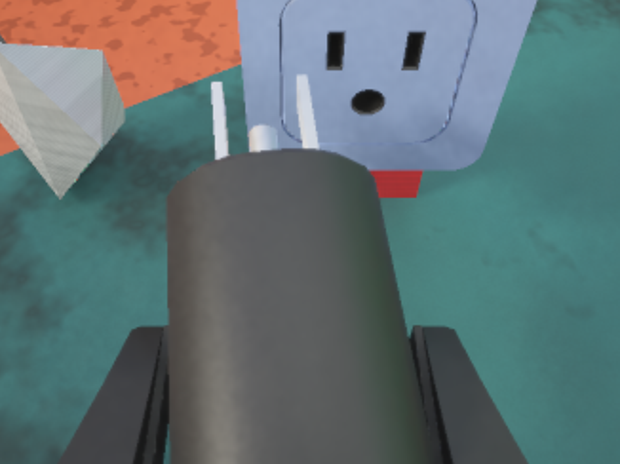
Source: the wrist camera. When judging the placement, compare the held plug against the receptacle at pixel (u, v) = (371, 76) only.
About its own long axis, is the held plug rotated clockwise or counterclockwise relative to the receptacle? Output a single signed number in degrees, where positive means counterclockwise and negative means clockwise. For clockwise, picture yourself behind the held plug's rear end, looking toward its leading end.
0
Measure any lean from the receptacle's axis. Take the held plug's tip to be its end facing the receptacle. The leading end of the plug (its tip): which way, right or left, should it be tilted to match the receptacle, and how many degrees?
Right, 6°
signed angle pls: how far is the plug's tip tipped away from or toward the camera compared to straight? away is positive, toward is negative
-12°
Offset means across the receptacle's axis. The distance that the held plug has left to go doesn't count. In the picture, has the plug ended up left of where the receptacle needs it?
Yes
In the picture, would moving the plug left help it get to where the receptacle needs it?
No
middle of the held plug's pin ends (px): (261, 110)
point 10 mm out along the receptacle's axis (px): (376, 116)
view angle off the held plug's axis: 54°
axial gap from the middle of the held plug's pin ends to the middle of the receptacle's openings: 8.2 mm
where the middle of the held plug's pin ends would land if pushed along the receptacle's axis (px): (262, 77)
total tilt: 13°
